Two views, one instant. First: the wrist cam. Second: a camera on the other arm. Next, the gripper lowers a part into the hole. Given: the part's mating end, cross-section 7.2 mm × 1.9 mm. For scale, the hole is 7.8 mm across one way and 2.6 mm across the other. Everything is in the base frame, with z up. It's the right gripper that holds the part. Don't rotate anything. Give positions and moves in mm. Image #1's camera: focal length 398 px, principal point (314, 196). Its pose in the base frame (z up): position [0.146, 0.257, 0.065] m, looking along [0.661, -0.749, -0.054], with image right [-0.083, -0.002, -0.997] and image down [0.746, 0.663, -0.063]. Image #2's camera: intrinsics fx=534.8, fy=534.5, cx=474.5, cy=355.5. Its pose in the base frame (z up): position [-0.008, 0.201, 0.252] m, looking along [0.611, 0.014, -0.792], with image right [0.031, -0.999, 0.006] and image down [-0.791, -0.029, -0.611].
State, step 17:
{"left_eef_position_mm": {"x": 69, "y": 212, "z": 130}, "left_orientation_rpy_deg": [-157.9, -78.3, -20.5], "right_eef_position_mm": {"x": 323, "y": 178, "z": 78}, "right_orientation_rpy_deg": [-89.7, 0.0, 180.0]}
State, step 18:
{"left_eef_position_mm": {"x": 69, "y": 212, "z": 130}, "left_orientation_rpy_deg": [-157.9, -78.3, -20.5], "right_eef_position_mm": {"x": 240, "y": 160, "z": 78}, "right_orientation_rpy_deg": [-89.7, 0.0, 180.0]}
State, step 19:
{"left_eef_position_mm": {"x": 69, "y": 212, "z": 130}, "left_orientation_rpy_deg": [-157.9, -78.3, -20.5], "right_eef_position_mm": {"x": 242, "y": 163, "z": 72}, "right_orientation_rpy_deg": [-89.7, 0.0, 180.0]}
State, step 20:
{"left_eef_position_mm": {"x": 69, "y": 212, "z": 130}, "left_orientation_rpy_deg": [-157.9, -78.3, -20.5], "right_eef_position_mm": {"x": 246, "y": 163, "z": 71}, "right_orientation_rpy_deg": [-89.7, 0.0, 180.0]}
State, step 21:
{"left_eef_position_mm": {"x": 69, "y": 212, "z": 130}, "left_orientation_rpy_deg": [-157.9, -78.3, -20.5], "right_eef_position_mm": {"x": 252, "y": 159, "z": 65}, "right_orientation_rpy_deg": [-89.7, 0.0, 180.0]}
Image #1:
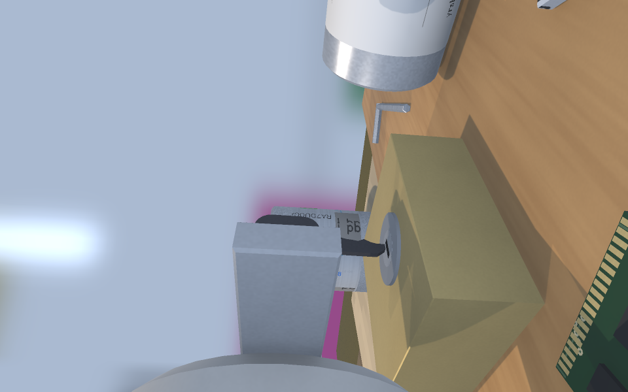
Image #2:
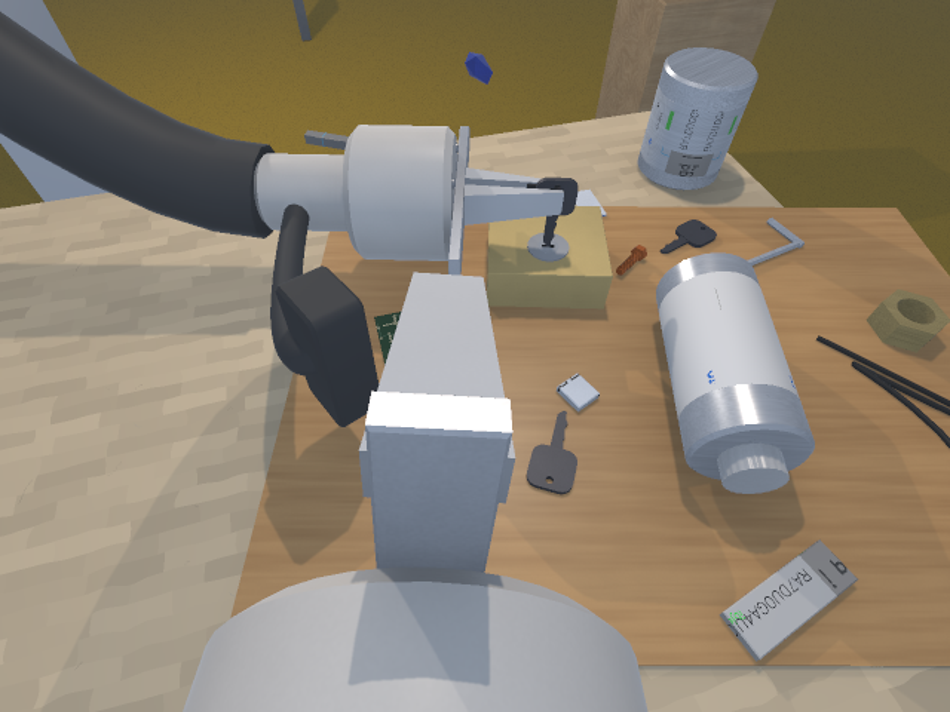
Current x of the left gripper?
69 mm
